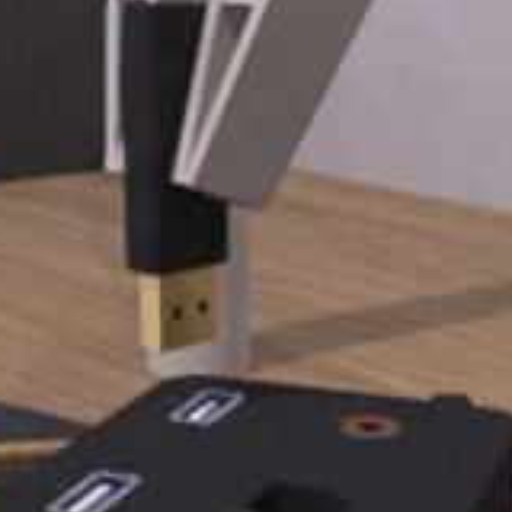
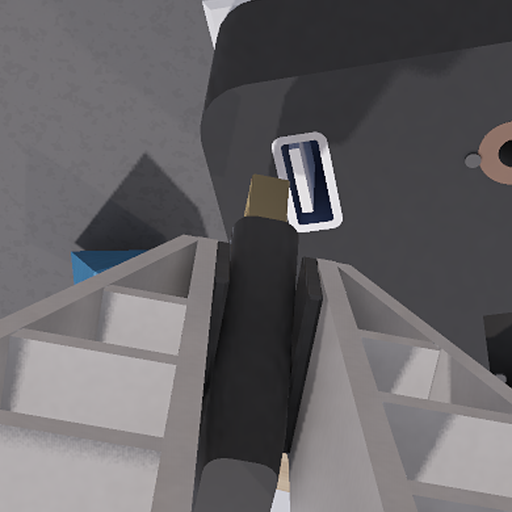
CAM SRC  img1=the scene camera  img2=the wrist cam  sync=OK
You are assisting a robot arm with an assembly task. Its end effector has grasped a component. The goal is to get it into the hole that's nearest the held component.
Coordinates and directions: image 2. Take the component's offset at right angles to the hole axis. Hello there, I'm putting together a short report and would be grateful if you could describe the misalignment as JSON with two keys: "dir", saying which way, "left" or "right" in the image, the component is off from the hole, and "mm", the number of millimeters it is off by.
{"dir": "left", "mm": 5.3}
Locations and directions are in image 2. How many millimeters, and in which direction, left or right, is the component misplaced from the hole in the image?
5.3 mm, left
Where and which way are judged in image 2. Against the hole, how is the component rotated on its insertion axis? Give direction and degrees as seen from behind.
Clockwise 22°
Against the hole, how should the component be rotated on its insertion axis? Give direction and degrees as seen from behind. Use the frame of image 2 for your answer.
Anticlockwise 22°
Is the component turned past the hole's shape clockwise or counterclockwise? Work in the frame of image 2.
clockwise
